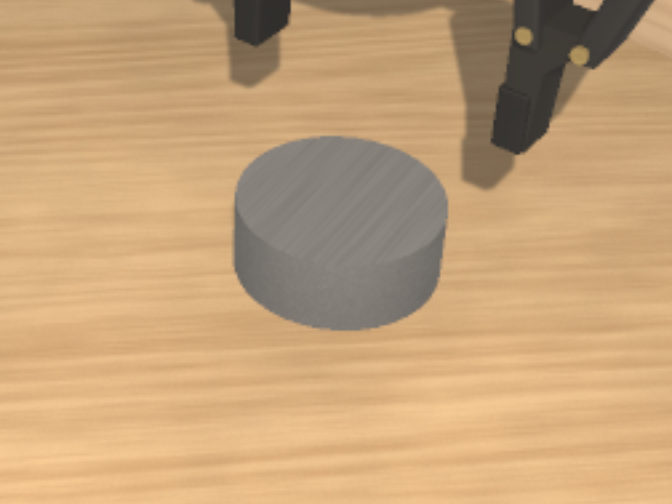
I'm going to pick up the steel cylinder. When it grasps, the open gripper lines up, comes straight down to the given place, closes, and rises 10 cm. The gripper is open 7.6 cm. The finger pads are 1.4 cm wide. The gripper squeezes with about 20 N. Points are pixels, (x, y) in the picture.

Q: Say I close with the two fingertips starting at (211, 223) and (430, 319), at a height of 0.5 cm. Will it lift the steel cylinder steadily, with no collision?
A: Yes
